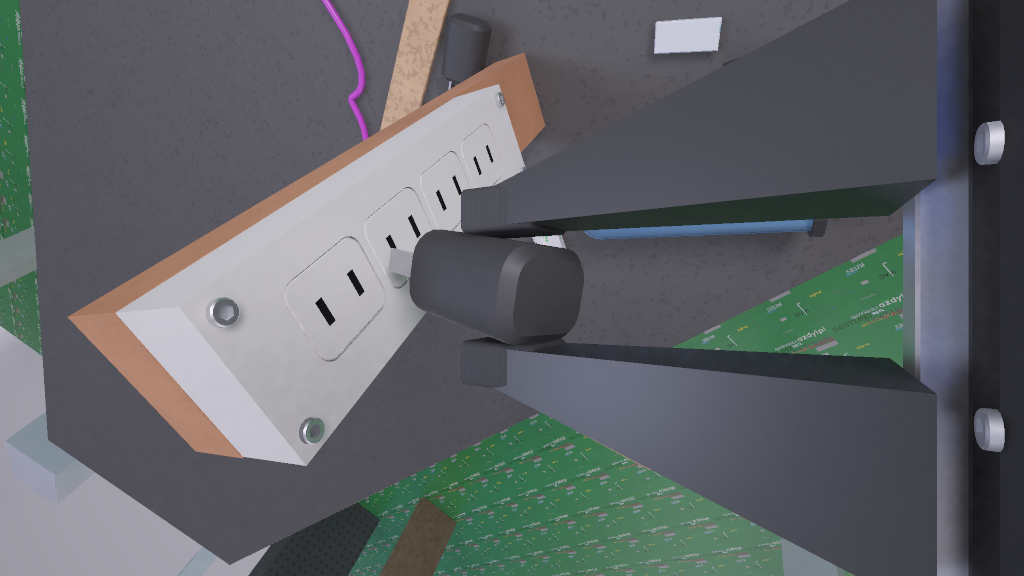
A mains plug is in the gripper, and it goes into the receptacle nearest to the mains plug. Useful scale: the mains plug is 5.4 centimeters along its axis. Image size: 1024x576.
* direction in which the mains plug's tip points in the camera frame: [-0.68, -0.18, 0.71]
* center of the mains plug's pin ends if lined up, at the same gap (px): (422, 233)
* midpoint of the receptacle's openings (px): (404, 236)
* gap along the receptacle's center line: 7 mm
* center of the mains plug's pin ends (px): (411, 260)
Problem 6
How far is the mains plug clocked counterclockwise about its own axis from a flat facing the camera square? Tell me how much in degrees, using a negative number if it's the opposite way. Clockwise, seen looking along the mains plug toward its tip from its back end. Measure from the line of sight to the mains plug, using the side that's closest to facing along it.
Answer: 9
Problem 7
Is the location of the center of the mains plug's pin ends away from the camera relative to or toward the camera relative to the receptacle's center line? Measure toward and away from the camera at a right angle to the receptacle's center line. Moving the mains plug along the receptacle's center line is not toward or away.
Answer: toward
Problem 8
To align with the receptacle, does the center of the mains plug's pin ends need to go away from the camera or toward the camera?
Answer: away
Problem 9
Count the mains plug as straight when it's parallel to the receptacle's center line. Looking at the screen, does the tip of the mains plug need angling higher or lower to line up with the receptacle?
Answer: Lower
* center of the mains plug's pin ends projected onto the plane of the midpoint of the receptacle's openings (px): (392, 263)
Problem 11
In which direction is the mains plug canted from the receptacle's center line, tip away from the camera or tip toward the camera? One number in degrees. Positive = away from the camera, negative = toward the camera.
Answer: 21
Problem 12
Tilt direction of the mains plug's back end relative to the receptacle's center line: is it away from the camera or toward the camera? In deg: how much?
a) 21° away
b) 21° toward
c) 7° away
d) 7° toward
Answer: b
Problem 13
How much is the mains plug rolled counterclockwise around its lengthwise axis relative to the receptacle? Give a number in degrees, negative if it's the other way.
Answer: -35
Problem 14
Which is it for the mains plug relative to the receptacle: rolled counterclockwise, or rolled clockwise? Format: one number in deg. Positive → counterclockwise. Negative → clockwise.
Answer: -35
